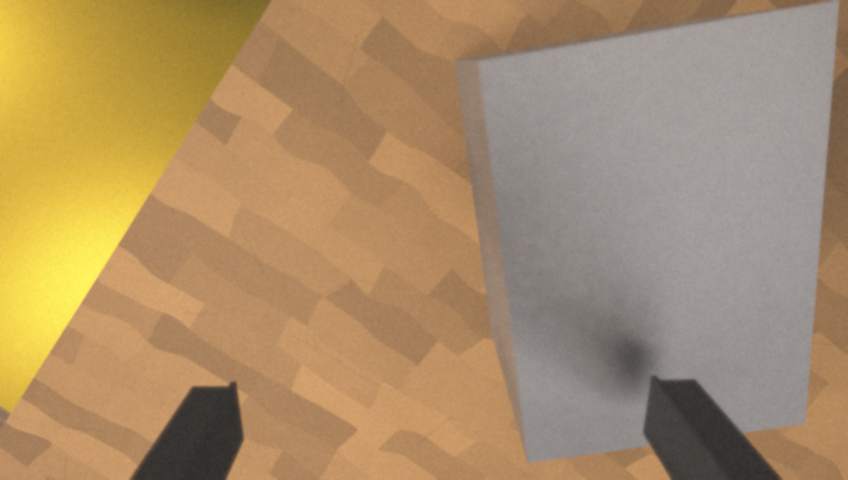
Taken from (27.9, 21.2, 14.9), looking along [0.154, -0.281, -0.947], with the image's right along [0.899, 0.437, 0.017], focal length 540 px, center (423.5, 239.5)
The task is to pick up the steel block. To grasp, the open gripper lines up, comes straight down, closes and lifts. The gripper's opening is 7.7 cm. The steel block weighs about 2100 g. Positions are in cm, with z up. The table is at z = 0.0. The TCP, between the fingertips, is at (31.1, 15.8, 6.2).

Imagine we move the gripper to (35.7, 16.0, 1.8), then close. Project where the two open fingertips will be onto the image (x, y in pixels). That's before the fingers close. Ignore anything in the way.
(448, 365) and (723, 362)

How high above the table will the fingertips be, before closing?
1.8 cm

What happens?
It slips out as the fingers close.

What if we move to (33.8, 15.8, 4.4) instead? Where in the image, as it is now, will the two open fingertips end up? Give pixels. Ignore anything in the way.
(380, 403) and (716, 398)

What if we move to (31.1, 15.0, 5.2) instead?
(242, 410) and (606, 405)
